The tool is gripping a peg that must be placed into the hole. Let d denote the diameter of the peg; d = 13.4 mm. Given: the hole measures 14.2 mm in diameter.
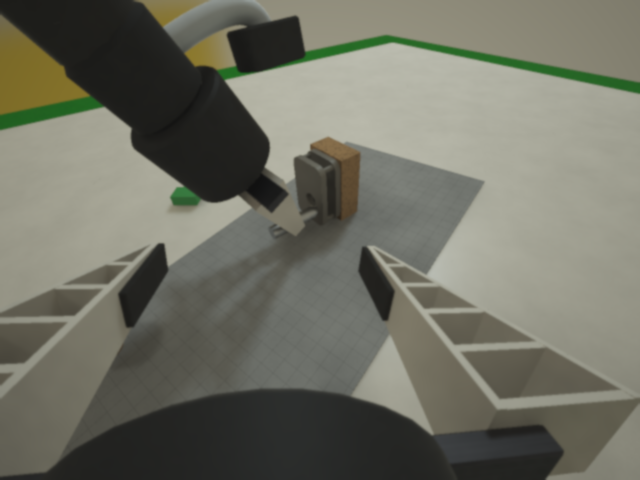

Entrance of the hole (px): (310, 200)
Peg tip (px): (316, 210)
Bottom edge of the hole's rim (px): (314, 206)
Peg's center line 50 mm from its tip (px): (274, 231)
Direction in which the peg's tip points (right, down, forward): [0.79, -0.46, 0.40]
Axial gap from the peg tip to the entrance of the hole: 1 mm
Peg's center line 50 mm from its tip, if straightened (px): (276, 232)
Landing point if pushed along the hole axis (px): (317, 209)
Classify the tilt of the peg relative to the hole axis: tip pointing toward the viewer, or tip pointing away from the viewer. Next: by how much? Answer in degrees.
Toward, 2°
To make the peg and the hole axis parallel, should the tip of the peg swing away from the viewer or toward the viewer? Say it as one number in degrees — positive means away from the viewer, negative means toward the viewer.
+2
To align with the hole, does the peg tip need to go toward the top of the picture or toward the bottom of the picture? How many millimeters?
Up, 12 mm
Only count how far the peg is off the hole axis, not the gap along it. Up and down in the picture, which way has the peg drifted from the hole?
Down
